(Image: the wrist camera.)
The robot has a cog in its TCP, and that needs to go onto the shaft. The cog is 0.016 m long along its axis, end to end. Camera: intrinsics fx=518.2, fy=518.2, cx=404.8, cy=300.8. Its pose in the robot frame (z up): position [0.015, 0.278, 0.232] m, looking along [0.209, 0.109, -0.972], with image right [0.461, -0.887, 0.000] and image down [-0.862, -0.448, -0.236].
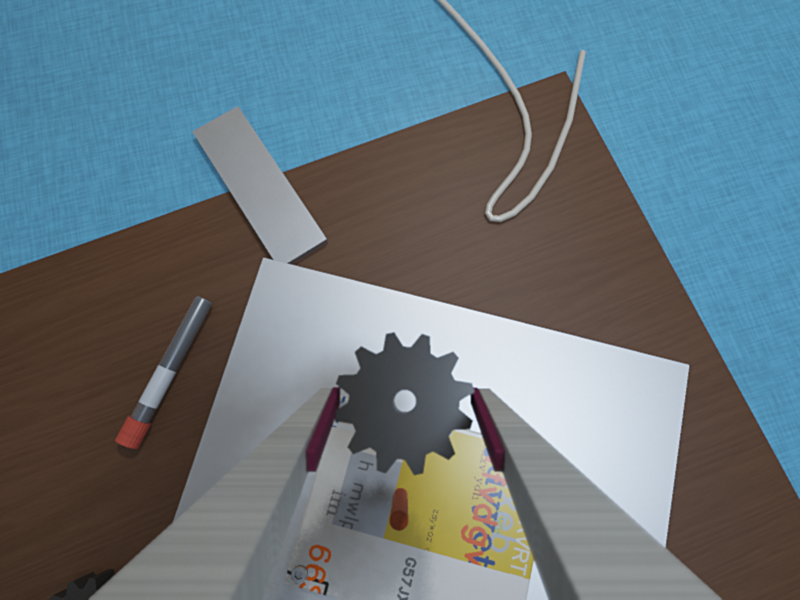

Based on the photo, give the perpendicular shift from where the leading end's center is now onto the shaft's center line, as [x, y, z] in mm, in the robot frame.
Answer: [-32.8, -14.9, 0.0]
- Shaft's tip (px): (398, 520)
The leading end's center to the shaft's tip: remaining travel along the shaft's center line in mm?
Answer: Unclear from nearly end-on: roughly 5 to 23 mm. A side view would settle it.
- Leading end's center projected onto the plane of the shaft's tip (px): (405, 403)
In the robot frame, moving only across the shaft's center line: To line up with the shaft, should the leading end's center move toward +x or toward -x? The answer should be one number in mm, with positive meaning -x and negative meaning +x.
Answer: 32.8
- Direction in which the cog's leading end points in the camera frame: [0.02, 0.17, 0.98]
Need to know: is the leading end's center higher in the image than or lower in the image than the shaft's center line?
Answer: Higher
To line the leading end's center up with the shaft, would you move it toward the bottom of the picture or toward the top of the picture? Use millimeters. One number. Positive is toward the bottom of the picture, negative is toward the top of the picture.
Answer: 36.0
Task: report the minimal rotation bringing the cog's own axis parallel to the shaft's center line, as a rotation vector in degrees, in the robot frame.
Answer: [-1, 4, 0]
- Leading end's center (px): (405, 400)
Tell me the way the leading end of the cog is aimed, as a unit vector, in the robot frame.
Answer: [0.07, 0.01, -1.00]
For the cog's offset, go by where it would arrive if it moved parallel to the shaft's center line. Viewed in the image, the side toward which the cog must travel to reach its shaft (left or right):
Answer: Left
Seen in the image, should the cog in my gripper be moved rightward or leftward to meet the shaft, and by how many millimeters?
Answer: Leftward, 1.9 mm
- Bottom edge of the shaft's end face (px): (398, 529)
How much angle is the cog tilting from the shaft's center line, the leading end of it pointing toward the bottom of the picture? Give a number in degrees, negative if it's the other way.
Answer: -4
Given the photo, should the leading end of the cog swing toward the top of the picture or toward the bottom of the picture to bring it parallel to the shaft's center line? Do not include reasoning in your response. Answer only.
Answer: Down
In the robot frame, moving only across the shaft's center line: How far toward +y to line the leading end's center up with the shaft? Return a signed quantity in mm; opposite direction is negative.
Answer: -14.9
